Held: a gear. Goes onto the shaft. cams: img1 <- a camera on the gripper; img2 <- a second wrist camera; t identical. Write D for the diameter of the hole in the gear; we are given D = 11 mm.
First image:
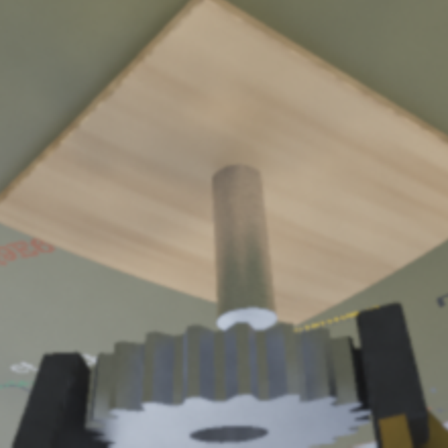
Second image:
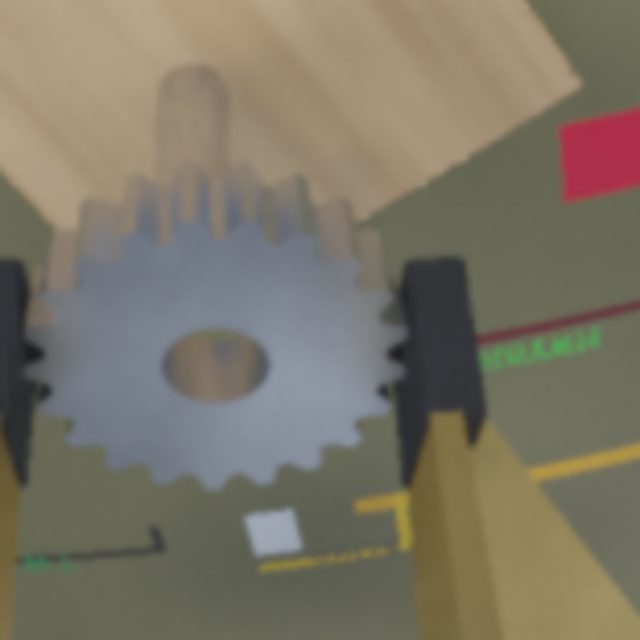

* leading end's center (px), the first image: [227, 373]
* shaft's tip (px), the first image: [247, 321]
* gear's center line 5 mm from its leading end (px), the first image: [228, 404]
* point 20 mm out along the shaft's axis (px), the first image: [253, 439]
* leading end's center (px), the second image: [214, 305]
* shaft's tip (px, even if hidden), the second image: [190, 226]
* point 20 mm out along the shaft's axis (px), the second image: [188, 344]
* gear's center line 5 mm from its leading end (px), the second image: [215, 336]
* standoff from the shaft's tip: 9.9 mm
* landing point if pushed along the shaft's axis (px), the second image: [213, 249]
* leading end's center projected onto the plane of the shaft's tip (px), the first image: [225, 315]

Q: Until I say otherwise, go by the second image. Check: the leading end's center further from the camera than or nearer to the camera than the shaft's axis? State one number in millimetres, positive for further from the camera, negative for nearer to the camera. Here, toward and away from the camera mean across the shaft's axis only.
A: 3.4

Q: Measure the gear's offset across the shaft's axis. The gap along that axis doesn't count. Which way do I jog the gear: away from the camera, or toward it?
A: toward

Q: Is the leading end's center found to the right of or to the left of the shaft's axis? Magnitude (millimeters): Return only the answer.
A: right, 2.6 mm

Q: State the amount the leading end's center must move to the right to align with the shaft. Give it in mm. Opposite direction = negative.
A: -2.6

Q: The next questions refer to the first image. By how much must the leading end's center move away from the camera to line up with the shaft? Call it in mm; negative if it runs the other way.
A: 2.8
